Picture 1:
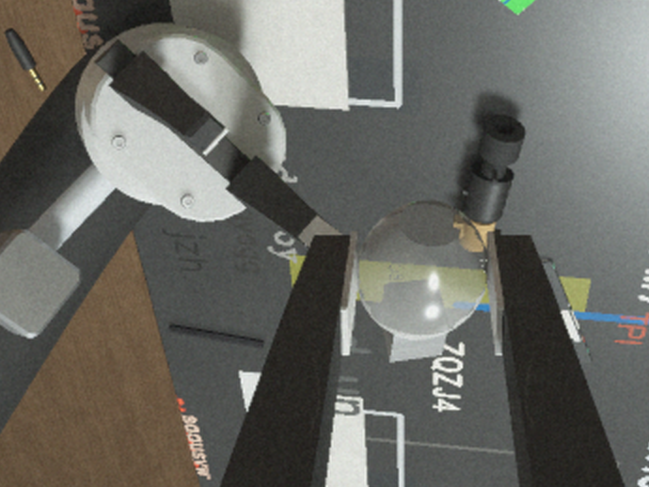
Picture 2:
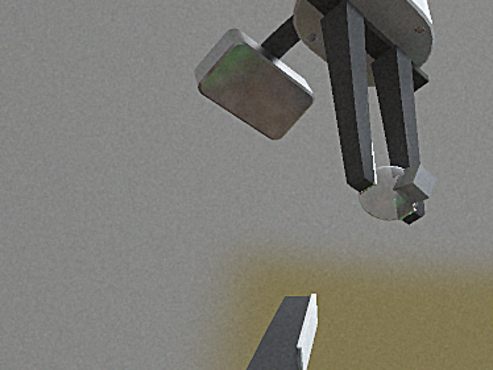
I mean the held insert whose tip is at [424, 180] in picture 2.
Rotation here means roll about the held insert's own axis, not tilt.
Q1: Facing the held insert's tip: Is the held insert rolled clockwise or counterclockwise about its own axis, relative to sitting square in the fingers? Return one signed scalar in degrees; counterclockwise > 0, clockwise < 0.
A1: -12.3

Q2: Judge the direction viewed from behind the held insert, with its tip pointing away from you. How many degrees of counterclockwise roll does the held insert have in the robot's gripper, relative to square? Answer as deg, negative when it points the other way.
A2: +12.3
